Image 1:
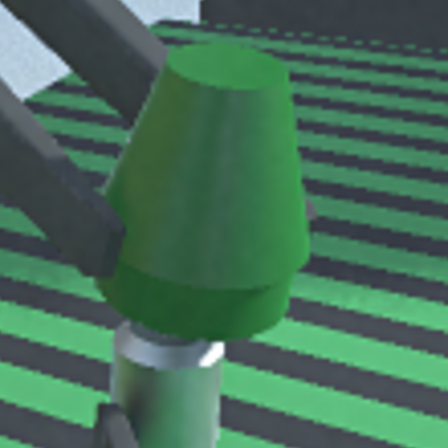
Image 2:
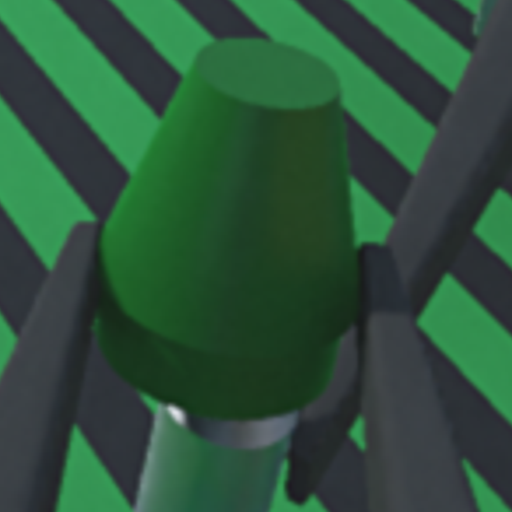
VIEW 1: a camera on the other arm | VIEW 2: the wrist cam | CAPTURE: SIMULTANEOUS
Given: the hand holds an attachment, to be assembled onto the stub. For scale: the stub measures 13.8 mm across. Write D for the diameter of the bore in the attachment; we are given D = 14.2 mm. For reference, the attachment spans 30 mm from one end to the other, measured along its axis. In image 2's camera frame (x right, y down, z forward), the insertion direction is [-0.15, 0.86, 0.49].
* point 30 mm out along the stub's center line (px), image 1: (180, 101)
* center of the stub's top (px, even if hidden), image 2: (234, 381)
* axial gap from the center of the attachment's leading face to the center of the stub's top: 4.9 mm
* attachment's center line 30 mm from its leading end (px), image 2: (267, 73)
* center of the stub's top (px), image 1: (168, 327)
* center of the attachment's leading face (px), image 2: (214, 342)
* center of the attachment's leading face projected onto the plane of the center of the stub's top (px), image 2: (205, 378)
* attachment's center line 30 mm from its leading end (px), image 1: (226, 66)
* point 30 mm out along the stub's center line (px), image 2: (295, 144)
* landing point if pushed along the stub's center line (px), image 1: (187, 321)
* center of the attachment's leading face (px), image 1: (189, 287)

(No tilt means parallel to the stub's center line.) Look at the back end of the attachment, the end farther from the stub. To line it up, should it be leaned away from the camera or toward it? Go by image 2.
Toward it

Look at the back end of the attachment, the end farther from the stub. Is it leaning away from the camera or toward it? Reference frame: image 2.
Away
